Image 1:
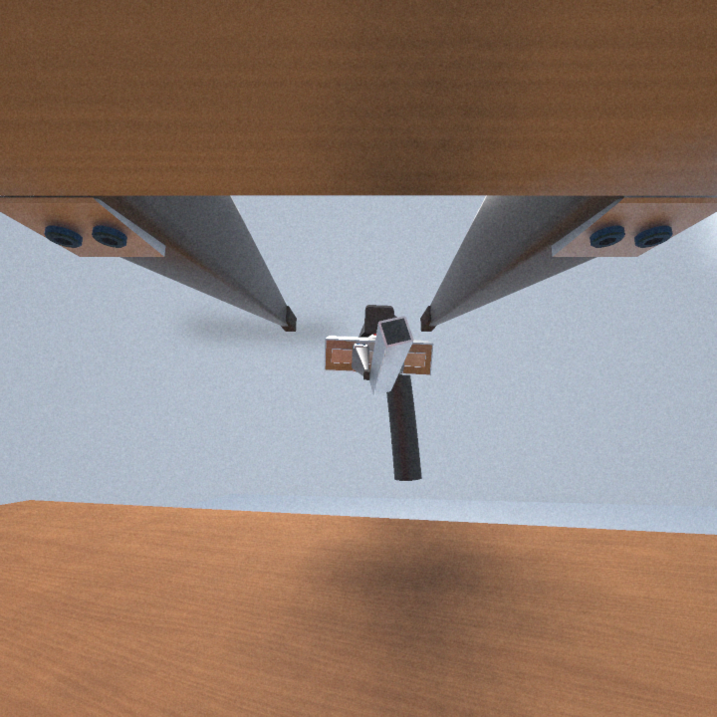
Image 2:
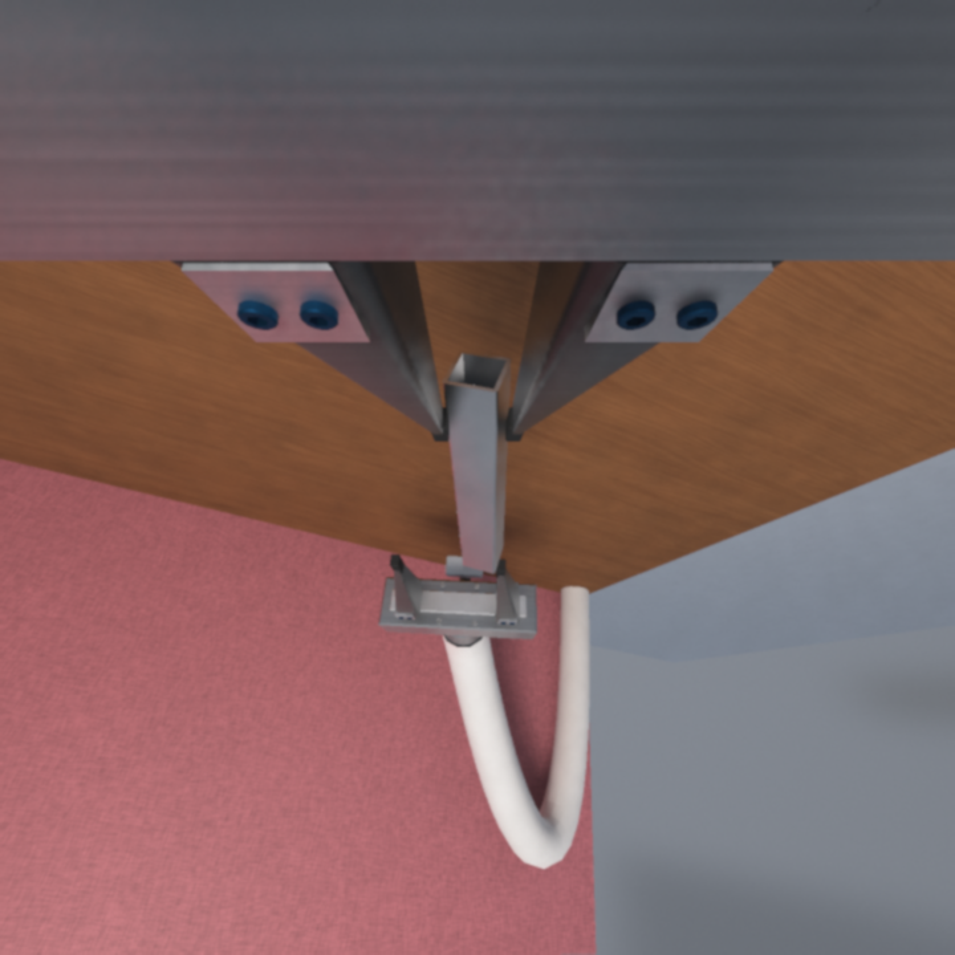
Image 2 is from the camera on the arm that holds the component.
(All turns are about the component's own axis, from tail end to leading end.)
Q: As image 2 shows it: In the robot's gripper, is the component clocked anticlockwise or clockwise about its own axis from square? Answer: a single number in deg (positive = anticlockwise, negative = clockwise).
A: -17
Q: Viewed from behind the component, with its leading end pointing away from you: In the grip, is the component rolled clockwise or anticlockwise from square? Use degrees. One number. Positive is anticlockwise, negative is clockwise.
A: -17
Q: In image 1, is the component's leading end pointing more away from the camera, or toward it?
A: toward
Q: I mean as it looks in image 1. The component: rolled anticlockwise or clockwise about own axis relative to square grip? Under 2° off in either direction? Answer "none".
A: anticlockwise
